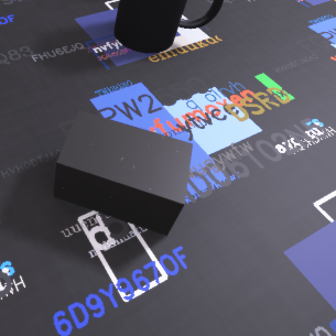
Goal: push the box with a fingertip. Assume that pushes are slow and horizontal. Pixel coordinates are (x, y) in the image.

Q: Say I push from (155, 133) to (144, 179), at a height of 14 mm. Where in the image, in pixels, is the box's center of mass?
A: (121, 170)

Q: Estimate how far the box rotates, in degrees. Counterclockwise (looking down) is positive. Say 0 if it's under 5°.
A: -25
